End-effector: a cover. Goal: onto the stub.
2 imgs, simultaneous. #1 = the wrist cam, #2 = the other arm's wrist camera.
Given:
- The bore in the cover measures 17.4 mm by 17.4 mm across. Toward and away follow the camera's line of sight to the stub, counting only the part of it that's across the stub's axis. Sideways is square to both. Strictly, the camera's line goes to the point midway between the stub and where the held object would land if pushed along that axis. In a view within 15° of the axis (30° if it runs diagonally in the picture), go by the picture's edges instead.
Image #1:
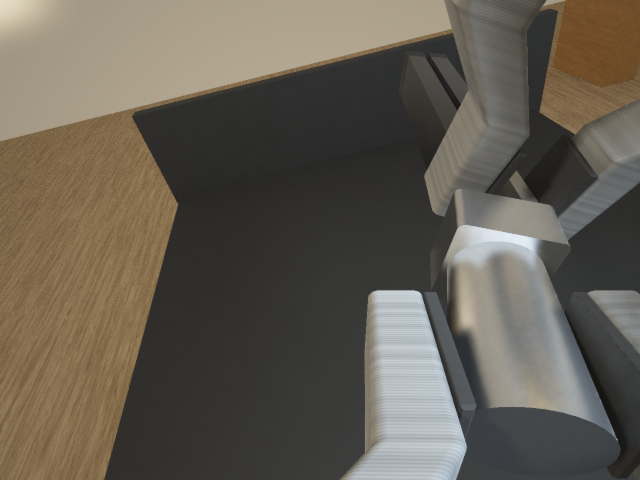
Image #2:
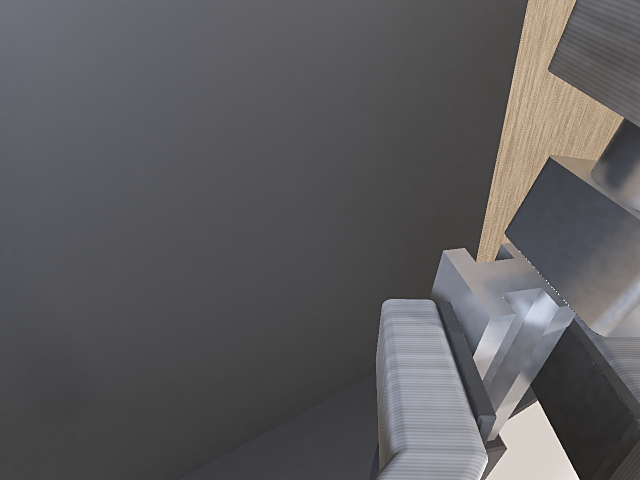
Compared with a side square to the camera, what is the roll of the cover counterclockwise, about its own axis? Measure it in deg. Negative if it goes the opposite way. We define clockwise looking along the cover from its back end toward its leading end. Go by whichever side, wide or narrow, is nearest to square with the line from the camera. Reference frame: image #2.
-31.4
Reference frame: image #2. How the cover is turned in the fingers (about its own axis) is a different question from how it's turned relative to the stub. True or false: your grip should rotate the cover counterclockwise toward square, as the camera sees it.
True
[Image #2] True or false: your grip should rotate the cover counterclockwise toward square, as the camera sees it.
True
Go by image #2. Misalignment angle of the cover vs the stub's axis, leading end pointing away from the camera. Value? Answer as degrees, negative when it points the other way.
-7.9
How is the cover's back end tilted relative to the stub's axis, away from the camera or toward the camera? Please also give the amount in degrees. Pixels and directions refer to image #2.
away, 7.9°
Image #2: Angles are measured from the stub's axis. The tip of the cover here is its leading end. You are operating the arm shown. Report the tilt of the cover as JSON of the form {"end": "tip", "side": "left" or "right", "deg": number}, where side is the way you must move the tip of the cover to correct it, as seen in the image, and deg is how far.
{"end": "tip", "side": "right", "deg": 6.5}
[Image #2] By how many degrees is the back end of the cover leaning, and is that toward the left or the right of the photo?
6.5°, toward the right.
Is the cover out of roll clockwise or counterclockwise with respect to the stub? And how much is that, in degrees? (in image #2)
clockwise, 1.7°
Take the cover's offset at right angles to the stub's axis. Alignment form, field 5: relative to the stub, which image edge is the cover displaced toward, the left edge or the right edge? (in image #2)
Right edge
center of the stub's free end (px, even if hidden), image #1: (510, 245)
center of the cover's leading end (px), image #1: (486, 233)
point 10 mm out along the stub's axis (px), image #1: (524, 272)
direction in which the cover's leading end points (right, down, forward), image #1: [0.21, -0.63, 0.75]
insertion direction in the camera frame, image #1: [0.03, -0.66, 0.75]
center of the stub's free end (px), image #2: (507, 275)
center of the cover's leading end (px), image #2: (600, 278)
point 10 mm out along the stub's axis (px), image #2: (529, 227)
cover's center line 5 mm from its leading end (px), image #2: (621, 253)
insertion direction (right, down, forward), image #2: [-0.02, 0.79, 0.62]
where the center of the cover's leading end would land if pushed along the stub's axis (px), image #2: (588, 296)
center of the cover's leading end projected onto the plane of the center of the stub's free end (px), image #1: (482, 223)
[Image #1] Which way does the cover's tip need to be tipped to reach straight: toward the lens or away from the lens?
Toward the lens, by 6.5°.
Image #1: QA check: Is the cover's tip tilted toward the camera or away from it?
The tip is tilted 6.5° away from the camera.
